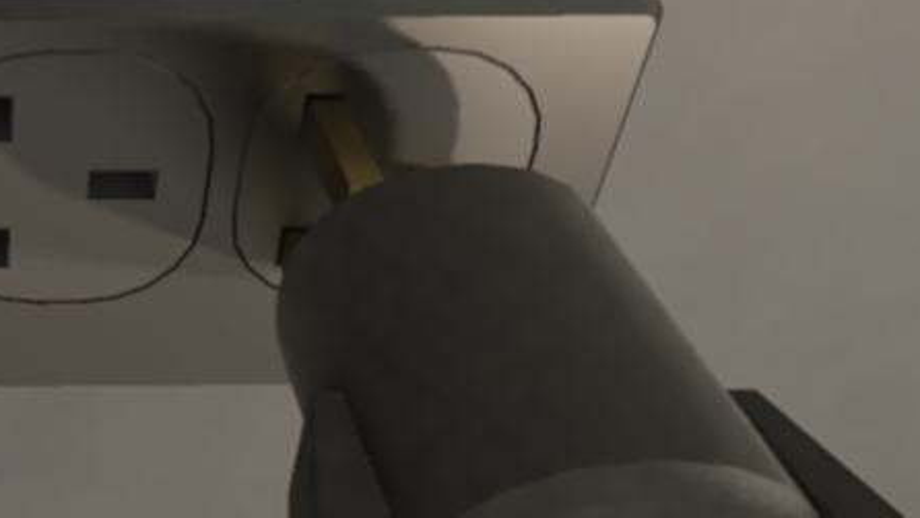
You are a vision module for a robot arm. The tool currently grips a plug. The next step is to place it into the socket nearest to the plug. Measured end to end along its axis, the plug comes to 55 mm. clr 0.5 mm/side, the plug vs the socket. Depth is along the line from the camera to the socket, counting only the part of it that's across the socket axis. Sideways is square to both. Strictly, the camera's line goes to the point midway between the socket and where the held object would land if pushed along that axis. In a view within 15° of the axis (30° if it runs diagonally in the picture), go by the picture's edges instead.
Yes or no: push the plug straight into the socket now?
Yes. It's lined up and straight, so push it straight in.
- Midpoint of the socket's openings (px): [381, 183]
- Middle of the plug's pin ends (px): [382, 185]
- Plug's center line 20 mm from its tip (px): [443, 305]
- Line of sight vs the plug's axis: 46°
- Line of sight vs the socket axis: 46°
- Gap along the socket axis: 0.2 mm
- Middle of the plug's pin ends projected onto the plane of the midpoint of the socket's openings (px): [381, 184]
